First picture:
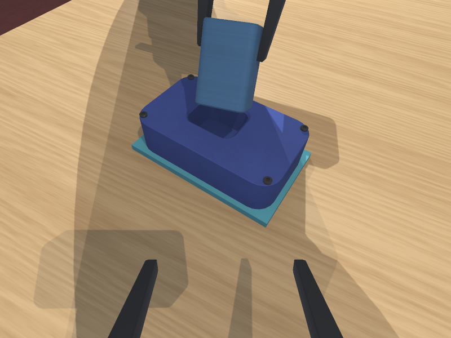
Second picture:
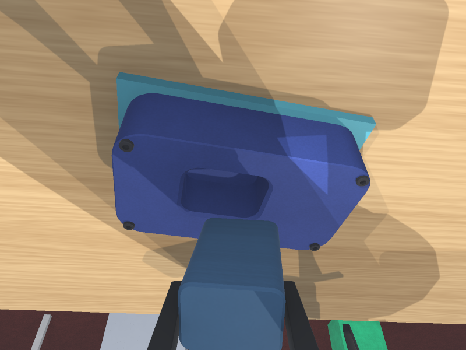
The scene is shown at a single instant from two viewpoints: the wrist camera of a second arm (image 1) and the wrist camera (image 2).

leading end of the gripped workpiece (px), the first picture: (224, 105)
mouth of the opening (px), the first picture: (218, 115)
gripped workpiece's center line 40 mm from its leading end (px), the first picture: (235, 27)
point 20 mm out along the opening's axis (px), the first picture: (219, 89)
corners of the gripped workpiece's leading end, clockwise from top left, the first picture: (194, 103), (208, 99), (251, 108), (241, 113)
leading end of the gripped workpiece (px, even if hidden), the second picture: (240, 245)
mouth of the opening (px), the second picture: (223, 197)
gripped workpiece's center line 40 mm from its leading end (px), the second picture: (231, 317)
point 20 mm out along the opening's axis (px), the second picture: (222, 240)
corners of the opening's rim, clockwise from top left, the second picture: (185, 168), (273, 180), (255, 221), (179, 212)
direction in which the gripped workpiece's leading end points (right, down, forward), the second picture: [0.08, -0.29, 0.95]
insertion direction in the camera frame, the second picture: [0.00, -0.73, 0.69]
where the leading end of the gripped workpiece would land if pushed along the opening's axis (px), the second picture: (239, 210)
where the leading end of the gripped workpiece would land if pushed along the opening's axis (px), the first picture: (222, 127)

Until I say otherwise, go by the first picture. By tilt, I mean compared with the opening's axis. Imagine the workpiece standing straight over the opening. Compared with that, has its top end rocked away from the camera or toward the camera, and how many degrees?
Away from the camera, 30 degrees.

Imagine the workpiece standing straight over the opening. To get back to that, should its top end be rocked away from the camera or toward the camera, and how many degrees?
Toward the camera, 30 degrees.

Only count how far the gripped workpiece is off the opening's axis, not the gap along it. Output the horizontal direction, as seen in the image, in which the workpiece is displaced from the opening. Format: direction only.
right

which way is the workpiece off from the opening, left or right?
right

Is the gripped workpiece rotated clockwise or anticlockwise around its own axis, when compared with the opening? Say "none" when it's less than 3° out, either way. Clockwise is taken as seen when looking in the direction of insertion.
anticlockwise

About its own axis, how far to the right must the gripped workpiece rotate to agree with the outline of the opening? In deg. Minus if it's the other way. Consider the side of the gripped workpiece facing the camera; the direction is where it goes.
-12

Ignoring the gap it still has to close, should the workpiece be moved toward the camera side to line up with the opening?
No

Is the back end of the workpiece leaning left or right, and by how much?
Right, 5°

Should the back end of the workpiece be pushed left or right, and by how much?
Left, 5°

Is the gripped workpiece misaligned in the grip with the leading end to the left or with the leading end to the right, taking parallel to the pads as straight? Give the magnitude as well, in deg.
right, 5°

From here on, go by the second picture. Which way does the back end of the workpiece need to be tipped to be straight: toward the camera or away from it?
The back end needs to be tipped away from the camera.

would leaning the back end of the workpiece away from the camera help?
yes

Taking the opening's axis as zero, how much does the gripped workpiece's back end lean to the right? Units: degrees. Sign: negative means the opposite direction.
-5

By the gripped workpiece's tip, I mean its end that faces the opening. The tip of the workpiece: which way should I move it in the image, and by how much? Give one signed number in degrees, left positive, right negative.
5°

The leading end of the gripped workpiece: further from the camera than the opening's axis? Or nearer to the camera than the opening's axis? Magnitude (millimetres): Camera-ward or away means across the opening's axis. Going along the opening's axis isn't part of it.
further, 9 mm
